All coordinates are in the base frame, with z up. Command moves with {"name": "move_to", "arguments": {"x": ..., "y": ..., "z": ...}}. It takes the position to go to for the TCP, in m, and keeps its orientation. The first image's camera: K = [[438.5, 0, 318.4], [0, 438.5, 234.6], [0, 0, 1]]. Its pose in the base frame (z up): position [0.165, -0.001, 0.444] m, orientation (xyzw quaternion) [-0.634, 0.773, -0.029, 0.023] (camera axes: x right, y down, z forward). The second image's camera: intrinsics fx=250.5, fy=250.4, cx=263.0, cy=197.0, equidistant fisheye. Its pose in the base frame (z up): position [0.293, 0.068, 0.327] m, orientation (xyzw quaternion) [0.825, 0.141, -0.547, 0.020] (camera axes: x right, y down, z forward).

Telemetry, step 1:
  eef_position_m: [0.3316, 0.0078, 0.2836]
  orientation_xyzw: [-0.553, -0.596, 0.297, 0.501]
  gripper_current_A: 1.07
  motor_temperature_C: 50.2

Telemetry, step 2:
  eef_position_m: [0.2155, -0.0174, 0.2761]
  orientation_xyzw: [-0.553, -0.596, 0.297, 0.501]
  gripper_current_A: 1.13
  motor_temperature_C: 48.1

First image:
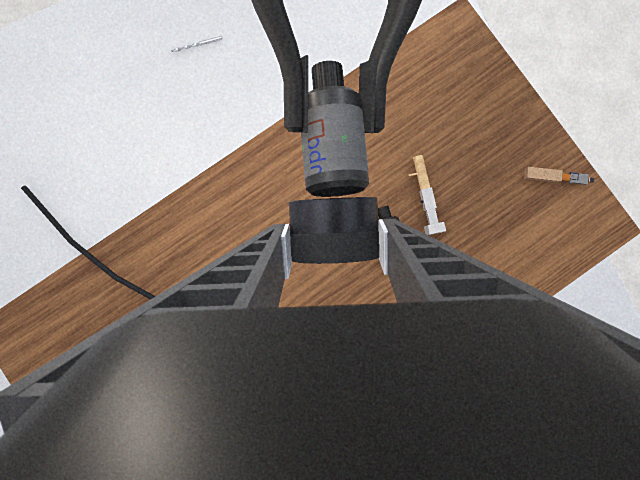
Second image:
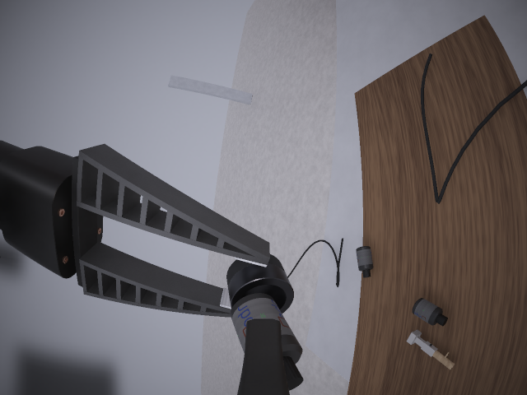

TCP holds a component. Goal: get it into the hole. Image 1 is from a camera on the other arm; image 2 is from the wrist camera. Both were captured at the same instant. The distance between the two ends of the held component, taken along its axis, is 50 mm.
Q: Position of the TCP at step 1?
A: [0.3316, 0.0078, 0.2836]
